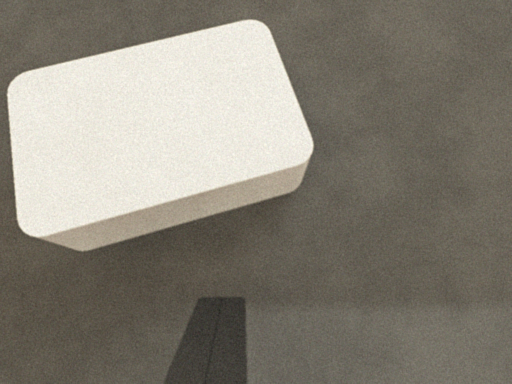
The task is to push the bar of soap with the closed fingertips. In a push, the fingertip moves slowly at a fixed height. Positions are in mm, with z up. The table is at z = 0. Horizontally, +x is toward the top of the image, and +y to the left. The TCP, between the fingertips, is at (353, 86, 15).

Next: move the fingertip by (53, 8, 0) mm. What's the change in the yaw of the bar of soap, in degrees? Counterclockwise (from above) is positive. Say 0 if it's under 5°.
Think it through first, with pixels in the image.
The push goes from (222, 304) to (206, 145).
In the image, it goes mostly up.
The center of mass is at (166, 135).
The push's line passes right of the center of mass.
Pushing up, right of the center of mass, turns it counterclockwise.
Answer: 12
